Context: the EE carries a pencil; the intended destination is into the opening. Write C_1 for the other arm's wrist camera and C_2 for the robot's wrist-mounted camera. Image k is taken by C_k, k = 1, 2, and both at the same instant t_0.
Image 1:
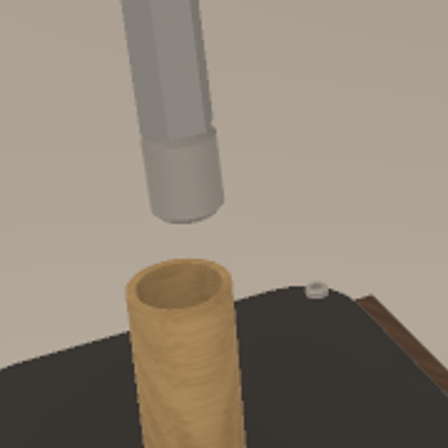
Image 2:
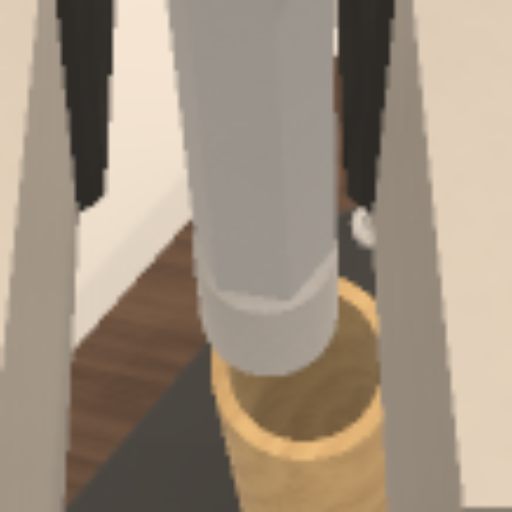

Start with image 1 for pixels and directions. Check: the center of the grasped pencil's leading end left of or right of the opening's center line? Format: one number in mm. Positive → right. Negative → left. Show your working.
Lower end at (188, 211), opening at (178, 285)
Gap along the axis ≈ 10.1 mm
Pushed straight in, it lands at (195, 282)
Its miss has a component of 16.7 px right
Scale that way ≈ 8.02 px/mm
Offset = 16.7 / 8.02 = 2.1 mm
So: 2.1
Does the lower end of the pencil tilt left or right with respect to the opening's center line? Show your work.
Lower end at (188, 211)
20 mm back along its center line: (167, 56)
If it were straight, that would be at (173, 57)
The difference has a component of 6.0 px left
At about 8.65 px/mm, that's 6.0 / 8.65 = 0.7 mm
Its back end leans asin(0.7 / 20) = 2° that way, so its lower end points right
So: Right
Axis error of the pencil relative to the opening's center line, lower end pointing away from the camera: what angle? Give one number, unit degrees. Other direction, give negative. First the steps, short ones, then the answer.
If it were straight, the pencil would be seen about 63° from end-on
It's seen about 65° from end-on
Its back end leans 65 - 63 = 2° away from the camera, so its lower end points towards the camera
So: -2
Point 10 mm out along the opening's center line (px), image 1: (171, 214)
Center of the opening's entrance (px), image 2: (304, 362)
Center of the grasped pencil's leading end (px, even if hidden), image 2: (269, 314)
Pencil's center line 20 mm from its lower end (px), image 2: (259, 163)
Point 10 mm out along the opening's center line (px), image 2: (294, 295)
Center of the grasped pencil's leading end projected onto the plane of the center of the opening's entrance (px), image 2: (281, 380)
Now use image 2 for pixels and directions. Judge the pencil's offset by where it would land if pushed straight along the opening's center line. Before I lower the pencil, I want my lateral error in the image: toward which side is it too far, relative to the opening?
The left.
